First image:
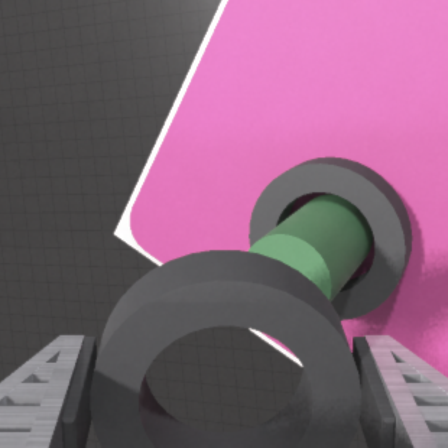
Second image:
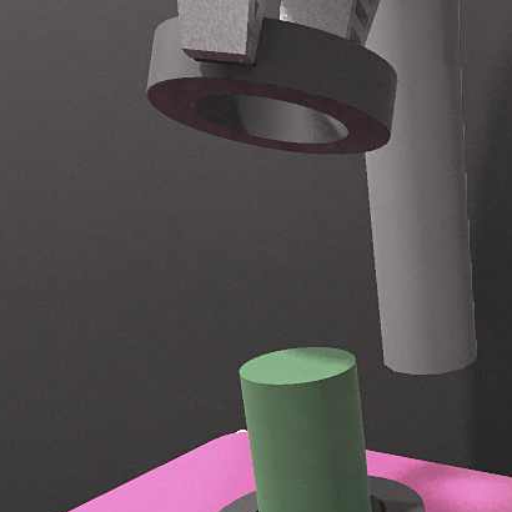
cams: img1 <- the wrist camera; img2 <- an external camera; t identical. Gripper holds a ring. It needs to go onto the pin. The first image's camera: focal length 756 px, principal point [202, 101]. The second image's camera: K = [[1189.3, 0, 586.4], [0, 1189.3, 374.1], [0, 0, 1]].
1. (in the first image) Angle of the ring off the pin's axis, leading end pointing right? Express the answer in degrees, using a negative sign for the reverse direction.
-24

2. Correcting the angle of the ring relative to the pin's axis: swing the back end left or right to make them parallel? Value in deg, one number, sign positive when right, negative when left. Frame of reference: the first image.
-24

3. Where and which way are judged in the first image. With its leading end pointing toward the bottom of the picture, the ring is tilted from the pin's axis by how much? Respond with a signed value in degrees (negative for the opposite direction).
-8

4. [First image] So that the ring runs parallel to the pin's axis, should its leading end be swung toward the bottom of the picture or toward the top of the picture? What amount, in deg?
Down, 8°
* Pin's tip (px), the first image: [285, 280]
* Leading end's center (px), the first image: [223, 363]
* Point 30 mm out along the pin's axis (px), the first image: [239, 325]
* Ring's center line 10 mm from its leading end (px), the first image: [225, 396]
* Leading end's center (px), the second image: [271, 120]
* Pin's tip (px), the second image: [298, 364]
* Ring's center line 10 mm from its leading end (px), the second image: [277, 70]
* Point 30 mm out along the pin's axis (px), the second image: [280, 221]
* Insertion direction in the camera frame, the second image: [0.03, 0.94, 0.33]
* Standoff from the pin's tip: 49.0 mm
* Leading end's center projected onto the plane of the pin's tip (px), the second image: [299, 358]
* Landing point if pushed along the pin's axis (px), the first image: [302, 280]

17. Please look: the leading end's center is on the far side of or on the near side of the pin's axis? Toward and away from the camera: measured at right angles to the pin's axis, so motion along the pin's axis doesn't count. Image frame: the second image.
Far side

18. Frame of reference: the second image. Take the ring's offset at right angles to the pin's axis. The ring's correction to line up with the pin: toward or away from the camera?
Toward
